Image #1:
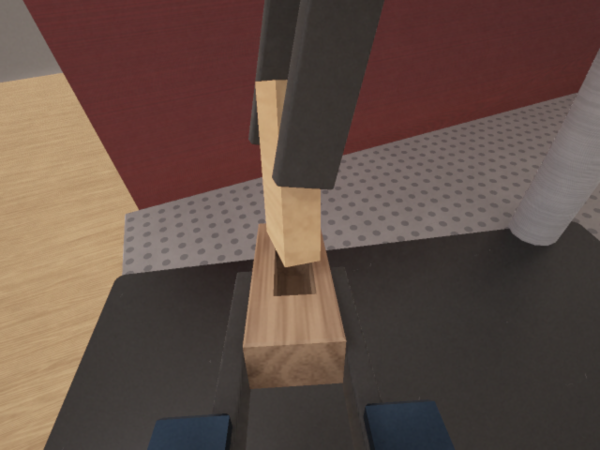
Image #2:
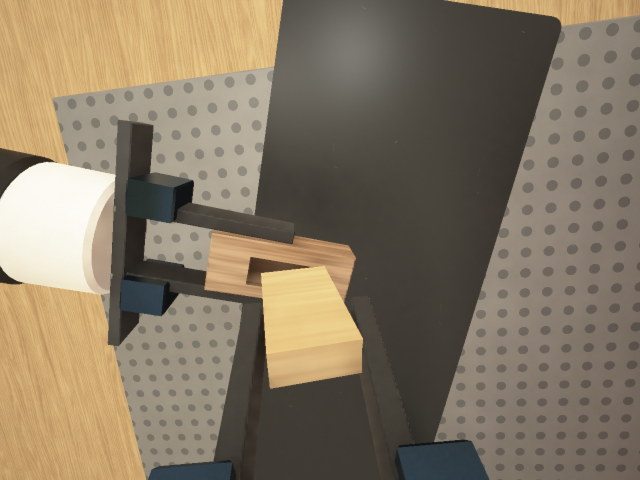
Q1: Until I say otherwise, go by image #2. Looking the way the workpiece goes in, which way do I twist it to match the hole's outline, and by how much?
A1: Clockwise, 15°

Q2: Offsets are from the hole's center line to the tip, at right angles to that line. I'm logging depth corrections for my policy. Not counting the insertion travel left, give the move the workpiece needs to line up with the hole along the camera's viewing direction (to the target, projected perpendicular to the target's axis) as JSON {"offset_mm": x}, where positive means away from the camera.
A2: {"offset_mm": -1.0}

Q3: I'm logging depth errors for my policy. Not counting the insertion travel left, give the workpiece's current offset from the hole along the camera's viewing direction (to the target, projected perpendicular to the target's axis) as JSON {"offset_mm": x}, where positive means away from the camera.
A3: {"offset_mm": 1.0}

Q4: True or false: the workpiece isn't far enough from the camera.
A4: False

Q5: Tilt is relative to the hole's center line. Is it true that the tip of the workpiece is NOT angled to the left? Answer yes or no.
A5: no

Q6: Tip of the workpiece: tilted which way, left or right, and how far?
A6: 5° to the left

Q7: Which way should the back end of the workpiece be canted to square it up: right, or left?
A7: It should be canted left.

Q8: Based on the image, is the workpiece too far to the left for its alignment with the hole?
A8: No

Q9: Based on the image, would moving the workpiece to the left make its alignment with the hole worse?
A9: No

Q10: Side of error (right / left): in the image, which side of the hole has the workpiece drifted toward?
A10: Right
